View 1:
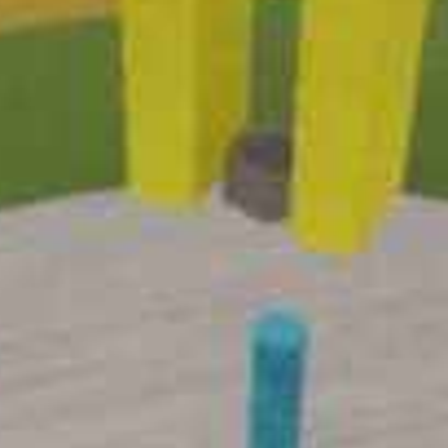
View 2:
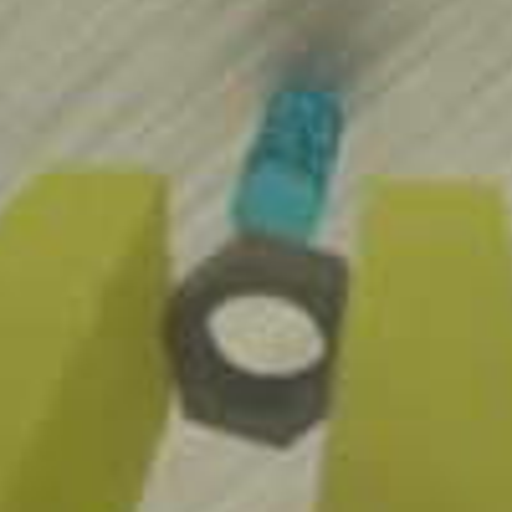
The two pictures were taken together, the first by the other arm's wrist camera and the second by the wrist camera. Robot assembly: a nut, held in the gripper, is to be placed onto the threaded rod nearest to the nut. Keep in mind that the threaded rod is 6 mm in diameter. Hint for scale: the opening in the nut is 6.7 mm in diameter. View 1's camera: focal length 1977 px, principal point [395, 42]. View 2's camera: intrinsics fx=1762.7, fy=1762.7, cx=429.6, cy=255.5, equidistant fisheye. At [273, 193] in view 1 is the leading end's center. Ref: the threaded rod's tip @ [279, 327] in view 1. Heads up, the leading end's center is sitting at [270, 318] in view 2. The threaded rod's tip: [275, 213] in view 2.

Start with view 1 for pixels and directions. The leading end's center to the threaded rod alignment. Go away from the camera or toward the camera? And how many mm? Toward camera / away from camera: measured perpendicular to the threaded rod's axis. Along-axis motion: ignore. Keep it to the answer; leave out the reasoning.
0.5 mm toward
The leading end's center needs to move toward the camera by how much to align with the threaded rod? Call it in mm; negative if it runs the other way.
0.5
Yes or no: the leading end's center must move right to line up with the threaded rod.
yes
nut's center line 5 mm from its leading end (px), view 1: [275, 153]
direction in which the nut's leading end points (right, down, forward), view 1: [-0.07, 0.84, 0.53]
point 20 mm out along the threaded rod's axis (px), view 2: [238, 337]
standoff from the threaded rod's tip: 17.2 mm
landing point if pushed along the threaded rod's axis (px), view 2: [297, 214]
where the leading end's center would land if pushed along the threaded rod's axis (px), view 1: [267, 324]
